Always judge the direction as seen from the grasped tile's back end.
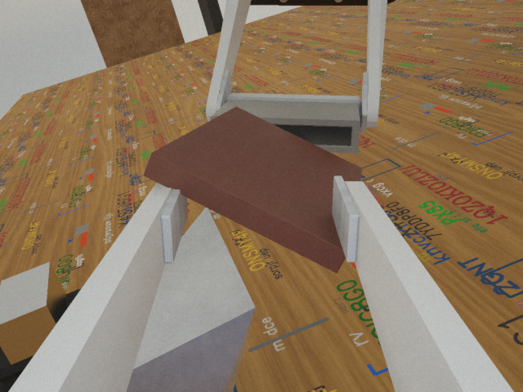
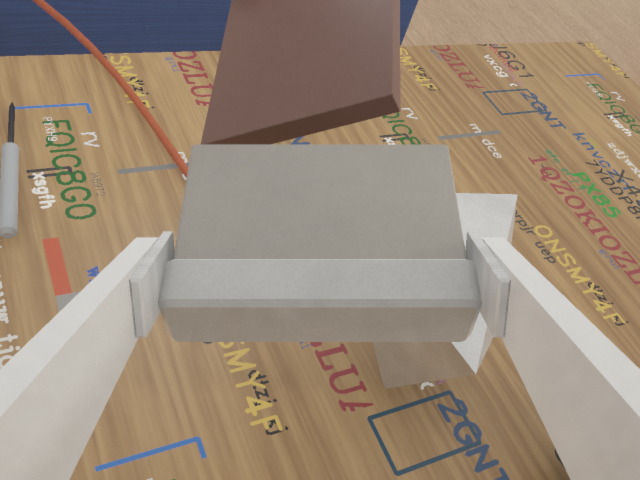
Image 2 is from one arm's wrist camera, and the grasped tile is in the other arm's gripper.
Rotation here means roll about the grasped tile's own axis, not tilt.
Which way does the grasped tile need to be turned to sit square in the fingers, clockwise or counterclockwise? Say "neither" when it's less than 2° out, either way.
counterclockwise
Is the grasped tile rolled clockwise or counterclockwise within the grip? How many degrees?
clockwise, 24.1°
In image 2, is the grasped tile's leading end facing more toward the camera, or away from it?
toward
